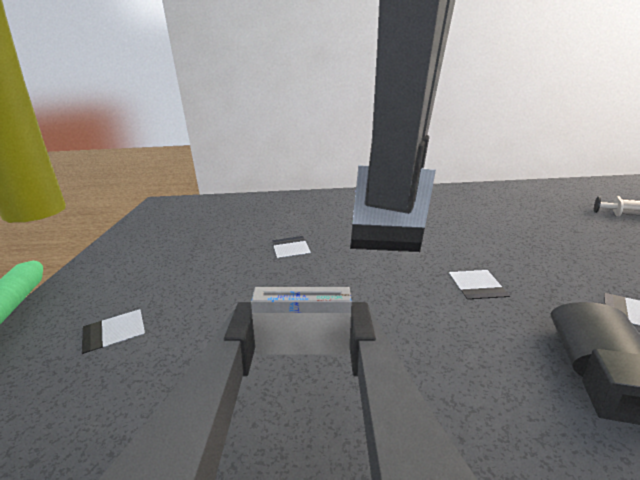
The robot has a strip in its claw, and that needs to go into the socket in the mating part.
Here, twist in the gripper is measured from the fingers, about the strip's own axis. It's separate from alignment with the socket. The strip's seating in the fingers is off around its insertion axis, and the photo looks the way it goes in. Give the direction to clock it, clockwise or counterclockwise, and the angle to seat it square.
clockwise, 22°
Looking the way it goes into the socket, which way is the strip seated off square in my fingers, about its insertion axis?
Counterclockwise
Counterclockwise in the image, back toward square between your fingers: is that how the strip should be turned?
No
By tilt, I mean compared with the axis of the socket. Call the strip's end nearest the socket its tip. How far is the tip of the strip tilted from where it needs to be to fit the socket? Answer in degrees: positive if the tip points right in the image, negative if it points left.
-3°
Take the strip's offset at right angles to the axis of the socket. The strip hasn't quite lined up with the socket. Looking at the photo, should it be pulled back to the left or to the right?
It should be pulled back to the left.
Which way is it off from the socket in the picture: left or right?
Right
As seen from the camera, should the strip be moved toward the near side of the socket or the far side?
near
